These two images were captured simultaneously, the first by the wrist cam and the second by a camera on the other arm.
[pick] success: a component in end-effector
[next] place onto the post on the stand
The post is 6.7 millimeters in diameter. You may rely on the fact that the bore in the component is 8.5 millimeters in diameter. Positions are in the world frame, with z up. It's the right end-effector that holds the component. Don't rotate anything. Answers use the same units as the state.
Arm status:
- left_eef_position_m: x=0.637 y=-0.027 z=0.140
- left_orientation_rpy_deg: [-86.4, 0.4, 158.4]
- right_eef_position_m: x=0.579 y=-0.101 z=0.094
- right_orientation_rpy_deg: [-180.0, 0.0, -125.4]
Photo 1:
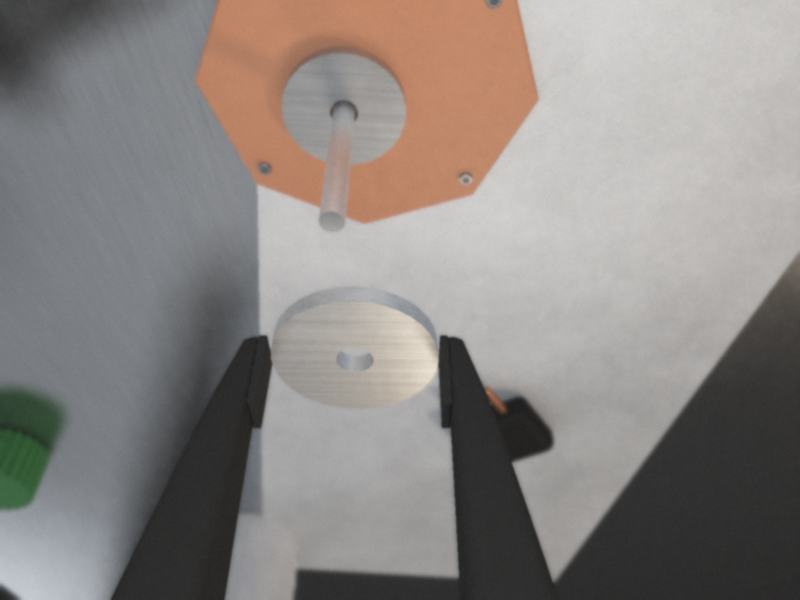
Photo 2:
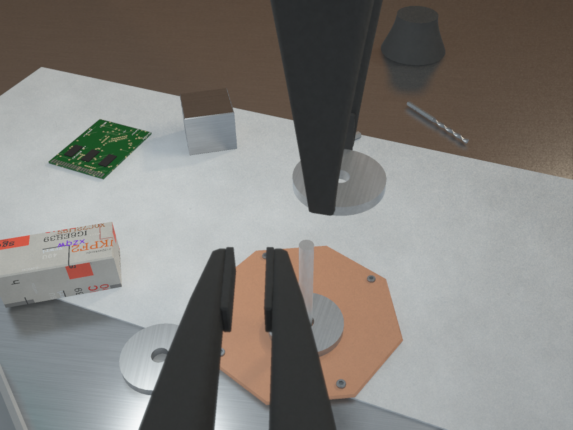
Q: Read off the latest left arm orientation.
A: [-86.4, 0.4, 158.4]

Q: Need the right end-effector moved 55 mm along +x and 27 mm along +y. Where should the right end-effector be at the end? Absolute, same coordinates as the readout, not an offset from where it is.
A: x=0.634 y=-0.074 z=0.094

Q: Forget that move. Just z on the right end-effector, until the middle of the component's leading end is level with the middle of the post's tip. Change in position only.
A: x=0.000 y=0.000 z=-0.030
